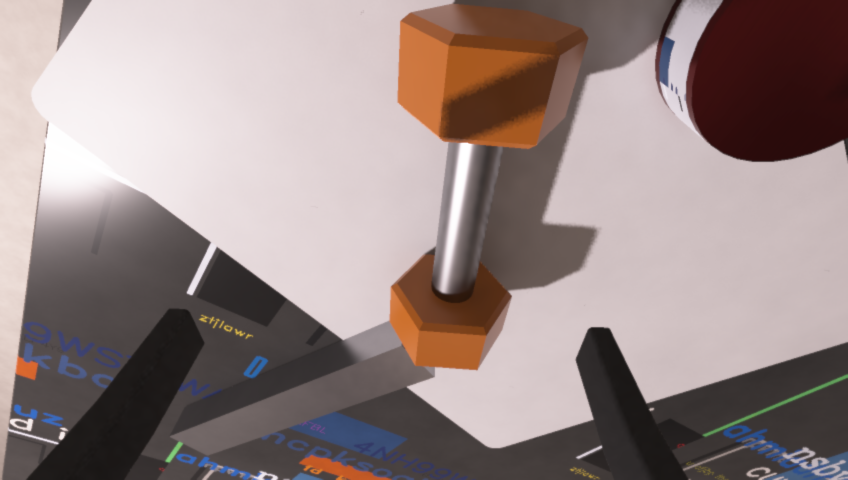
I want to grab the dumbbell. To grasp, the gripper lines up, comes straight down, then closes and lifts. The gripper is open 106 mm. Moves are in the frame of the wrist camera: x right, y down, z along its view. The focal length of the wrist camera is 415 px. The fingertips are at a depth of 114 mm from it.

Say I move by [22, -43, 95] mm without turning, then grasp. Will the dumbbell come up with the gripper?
Yes

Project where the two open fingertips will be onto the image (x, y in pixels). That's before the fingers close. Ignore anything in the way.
[343, 203] and [553, 212]

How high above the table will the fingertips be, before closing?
24 mm

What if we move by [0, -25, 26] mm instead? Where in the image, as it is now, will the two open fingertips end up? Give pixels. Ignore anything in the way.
[239, 238] and [551, 251]

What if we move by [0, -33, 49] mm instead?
[265, 218] and [533, 229]

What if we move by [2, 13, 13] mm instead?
[227, 362] and [573, 377]

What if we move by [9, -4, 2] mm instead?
[233, 311] and [611, 327]

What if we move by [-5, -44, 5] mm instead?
[189, 172] and [556, 187]

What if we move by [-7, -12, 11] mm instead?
[194, 281] and [542, 296]

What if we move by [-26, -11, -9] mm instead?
[76, 293] and [490, 311]

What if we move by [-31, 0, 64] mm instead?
[207, 296] and [453, 307]
